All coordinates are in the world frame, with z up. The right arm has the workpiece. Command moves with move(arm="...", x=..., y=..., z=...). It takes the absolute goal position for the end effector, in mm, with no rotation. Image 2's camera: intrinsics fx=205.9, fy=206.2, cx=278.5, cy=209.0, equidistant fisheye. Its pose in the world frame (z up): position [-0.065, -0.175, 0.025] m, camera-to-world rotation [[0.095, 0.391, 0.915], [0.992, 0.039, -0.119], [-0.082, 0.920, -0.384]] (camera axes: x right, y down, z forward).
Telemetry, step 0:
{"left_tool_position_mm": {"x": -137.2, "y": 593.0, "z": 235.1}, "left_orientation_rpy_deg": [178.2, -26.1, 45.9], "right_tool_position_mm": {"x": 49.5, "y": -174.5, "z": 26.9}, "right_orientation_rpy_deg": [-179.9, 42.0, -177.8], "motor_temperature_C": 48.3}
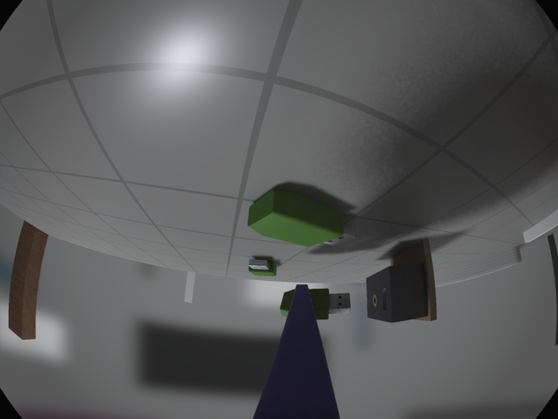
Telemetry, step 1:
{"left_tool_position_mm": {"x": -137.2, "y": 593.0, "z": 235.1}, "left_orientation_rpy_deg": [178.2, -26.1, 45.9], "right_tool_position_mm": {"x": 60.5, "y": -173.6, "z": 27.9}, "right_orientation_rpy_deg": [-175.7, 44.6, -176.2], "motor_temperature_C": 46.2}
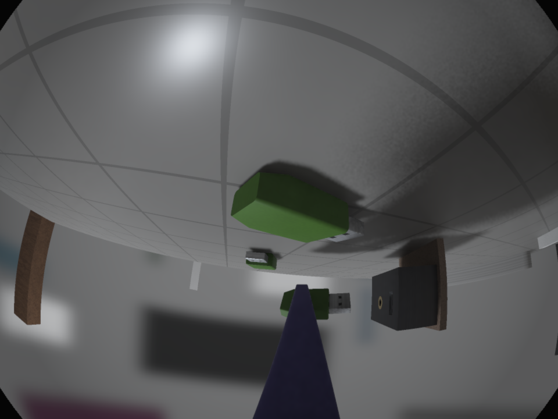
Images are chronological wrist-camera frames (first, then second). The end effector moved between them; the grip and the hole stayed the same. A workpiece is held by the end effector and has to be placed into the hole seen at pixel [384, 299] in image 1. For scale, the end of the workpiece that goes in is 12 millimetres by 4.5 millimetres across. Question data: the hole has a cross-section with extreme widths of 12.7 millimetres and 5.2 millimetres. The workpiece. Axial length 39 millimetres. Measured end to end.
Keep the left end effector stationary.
move(arm="left", x=-137.2, y=593.0, z=235.1)
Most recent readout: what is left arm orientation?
[178.2, -26.1, 45.9]
